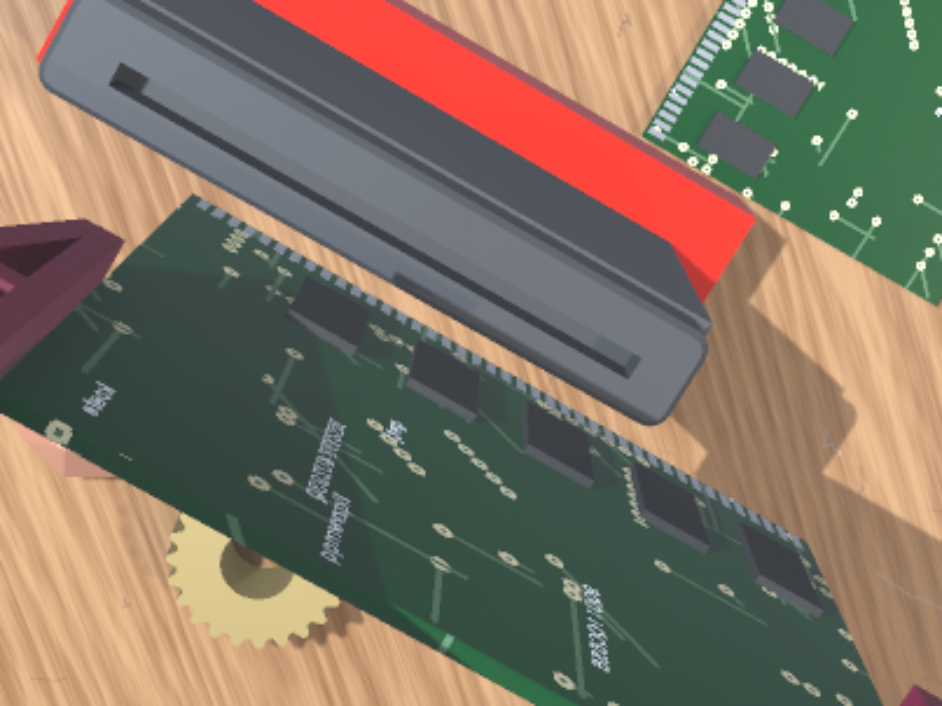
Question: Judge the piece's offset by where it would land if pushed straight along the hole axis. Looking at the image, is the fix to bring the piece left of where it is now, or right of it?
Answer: The fix is to bring it left.
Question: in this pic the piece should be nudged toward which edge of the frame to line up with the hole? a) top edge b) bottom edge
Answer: a
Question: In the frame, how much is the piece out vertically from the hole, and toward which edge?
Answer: 9 mm, toward the bottom edge
